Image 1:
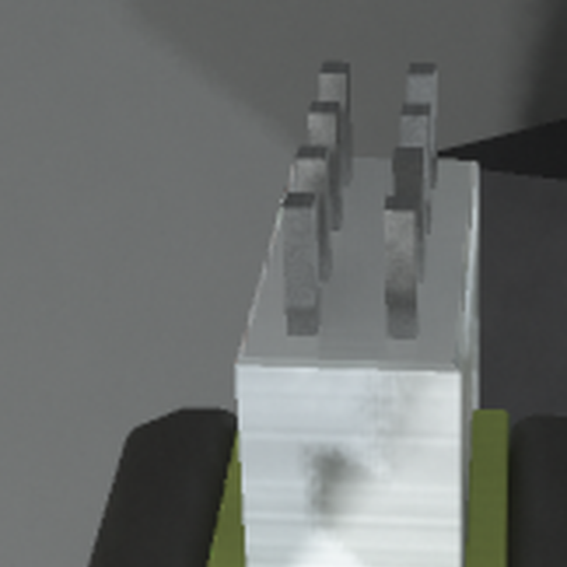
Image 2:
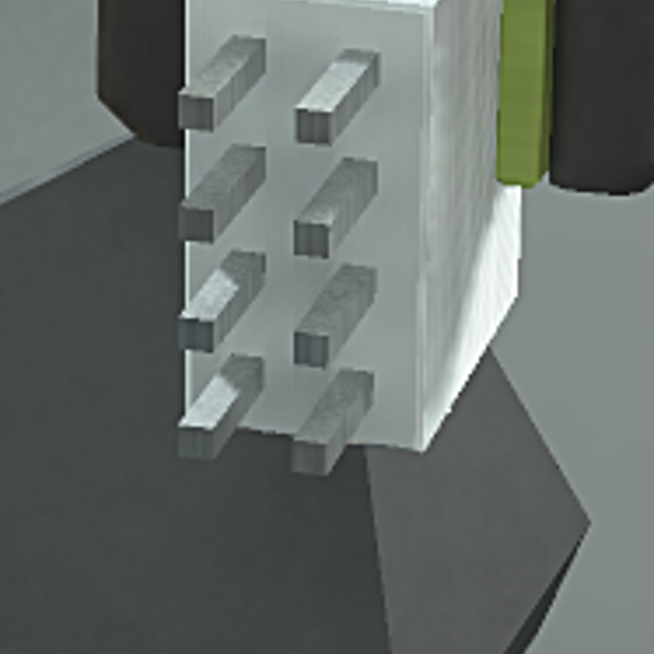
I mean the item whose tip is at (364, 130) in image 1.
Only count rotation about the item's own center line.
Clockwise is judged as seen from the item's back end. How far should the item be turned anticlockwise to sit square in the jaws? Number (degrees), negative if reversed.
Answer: -1
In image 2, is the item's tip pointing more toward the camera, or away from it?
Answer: Toward
